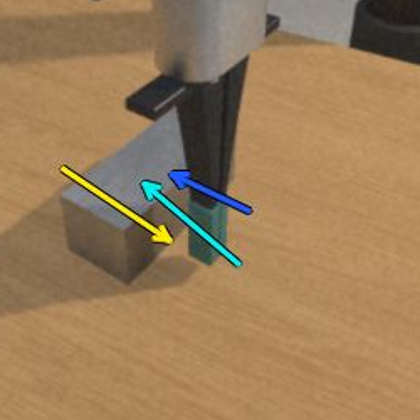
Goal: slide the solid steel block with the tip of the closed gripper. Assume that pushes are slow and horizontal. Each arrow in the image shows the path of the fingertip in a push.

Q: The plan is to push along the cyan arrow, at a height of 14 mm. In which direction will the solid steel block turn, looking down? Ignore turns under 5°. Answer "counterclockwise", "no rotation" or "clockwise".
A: no rotation
